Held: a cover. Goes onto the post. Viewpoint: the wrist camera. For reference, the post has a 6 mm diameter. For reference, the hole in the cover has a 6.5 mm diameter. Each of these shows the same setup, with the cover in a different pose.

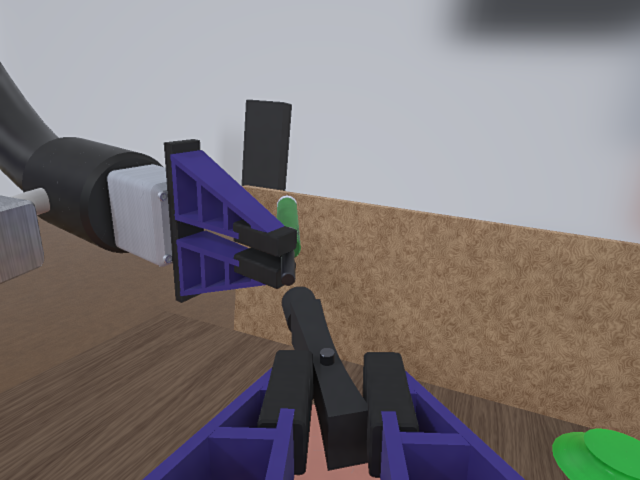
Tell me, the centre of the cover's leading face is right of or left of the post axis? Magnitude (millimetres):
Right, 3.4 mm
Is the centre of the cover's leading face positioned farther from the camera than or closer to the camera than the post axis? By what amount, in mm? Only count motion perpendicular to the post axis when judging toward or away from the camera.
Closer, 1.5 mm
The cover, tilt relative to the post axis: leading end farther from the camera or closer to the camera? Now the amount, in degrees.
Closer, 3 degrees
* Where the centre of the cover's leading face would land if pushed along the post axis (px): [296, 275]

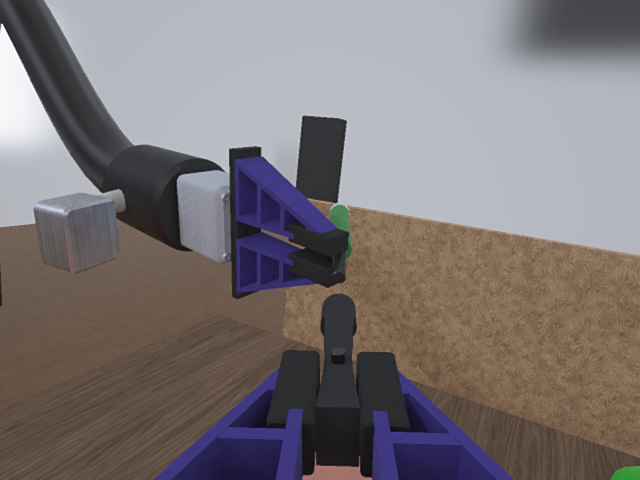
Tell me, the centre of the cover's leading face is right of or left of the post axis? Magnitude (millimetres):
0.0 mm
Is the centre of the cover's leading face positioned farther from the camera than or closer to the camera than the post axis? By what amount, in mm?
0.0 mm
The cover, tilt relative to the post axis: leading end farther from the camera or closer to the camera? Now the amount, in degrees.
0 degrees
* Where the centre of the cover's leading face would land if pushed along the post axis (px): [339, 277]
